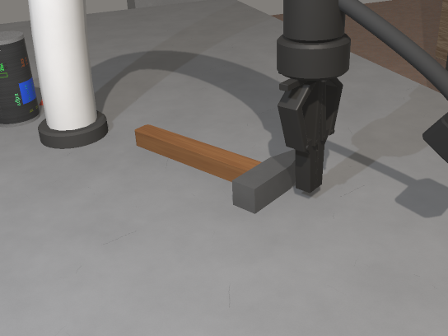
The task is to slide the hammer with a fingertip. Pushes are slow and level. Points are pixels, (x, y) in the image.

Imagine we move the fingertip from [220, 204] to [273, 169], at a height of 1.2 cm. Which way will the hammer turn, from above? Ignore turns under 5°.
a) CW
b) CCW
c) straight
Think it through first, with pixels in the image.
In the image, it goes mostly right.
The center of mass is at [261, 176].
The push's line passes through the center of mass.
Pushing right, through the center of mass, slides it with almost no turn.
Answer: c
